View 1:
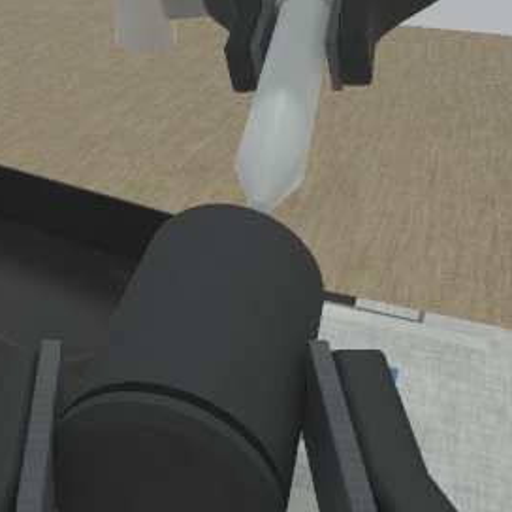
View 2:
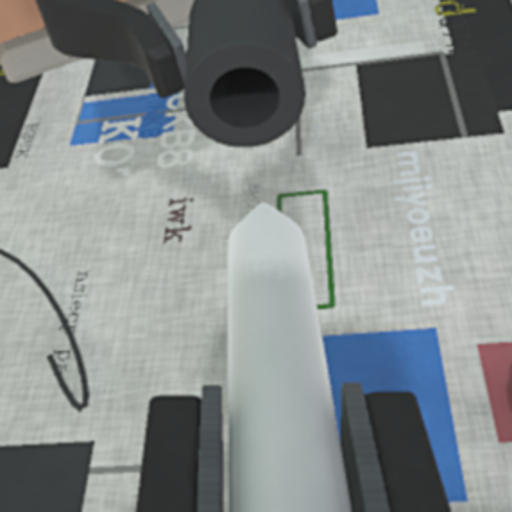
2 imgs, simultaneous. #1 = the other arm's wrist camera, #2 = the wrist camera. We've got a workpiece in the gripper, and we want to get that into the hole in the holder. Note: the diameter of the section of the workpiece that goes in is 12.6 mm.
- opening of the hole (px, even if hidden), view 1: (232,280)
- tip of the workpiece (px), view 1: (259,208)
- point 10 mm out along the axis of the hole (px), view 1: (246,240)
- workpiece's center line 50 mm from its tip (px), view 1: (295,59)
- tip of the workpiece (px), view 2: (263,211)
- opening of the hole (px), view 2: (244,98)
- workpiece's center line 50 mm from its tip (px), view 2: (282,423)
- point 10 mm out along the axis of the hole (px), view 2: (246,124)
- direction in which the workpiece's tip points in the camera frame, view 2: [0.01, -0.35, 0.94]
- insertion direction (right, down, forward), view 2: [0.00, -0.48, 0.88]
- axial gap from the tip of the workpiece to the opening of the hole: 29.2 mm
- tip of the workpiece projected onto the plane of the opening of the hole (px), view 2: (256,123)
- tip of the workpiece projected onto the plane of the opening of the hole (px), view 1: (223,316)
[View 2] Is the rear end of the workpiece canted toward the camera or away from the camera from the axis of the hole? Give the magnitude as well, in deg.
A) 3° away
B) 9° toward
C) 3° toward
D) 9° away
B
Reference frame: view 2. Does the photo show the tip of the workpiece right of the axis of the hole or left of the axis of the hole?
right
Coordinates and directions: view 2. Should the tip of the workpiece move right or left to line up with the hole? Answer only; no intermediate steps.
left
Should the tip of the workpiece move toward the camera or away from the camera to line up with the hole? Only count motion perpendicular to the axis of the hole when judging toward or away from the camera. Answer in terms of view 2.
toward
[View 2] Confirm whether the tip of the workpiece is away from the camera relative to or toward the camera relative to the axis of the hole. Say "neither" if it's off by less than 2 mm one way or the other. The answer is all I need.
away
